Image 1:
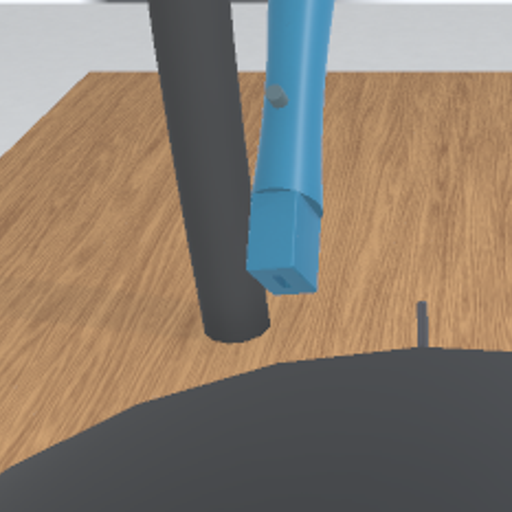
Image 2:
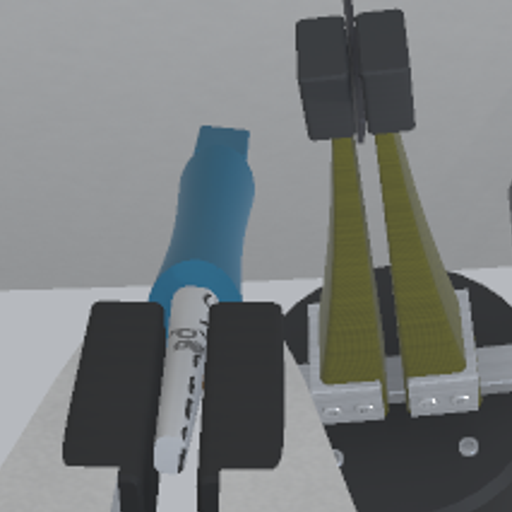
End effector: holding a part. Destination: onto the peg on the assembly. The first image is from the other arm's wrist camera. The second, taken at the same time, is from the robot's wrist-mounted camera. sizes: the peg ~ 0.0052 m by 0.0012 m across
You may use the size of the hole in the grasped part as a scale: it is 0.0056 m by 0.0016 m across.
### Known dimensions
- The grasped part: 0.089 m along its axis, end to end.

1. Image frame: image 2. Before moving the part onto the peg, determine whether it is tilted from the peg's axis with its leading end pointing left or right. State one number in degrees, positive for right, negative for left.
1
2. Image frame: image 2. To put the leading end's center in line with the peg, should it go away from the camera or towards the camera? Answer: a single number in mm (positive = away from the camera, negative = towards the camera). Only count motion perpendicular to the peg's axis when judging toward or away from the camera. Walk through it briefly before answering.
Image 2: leading end at [221, 162], peg at [361, 133]
Image 1: leading end at [282, 282], peg at [422, 301]
Let g be the gap along the axis, d the offset away from image 2's camera, and s the offset to the right in image 2
s ≈ -23.7 mm
In image 2 it looks 2.4 mm out along the axis: 0.63 g + 0.77 d + 0.07 s = 2.4
In image 1 it looks 3.3 mm out along the axis: 1.0 g - 0.01 d = 3.3
Solving: g = 3.3 mm, d = 2.6 mm
=> -2.6
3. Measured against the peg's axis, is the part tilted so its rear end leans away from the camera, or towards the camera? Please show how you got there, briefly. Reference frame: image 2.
If it were straight, the part would be seen about 40° from end-on
It's seen about 19° from end-on
Its rear end leans 40 - 19 = 21° towards the camera, so its leading end points away from the camera
=> Towards
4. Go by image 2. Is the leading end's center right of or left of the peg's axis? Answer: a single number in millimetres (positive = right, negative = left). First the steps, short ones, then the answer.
Leading end at [221, 162], peg at [361, 133]
Gap along the axis ≈ 3.3 mm
Pushed straight on, it lands at [222, 149]
Its miss has a component of 139.8 px left
Scale that way ≈ 5.9 px/mm
Offset = 139.8 / 5.9 = 23.7 mm
=> -23.7
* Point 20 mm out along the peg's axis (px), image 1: [421, 184]
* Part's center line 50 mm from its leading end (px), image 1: [299, 29]
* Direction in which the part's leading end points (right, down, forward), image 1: [0.00, 0.96, -0.28]
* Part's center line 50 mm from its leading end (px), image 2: [199, 288]
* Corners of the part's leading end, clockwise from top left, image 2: [200, 124], [250, 129], [243, 198], [194, 193]
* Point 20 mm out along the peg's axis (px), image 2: [369, 213]
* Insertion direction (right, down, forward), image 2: [0.00, -0.61, 0.80]
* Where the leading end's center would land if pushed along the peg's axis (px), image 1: [282, 301]
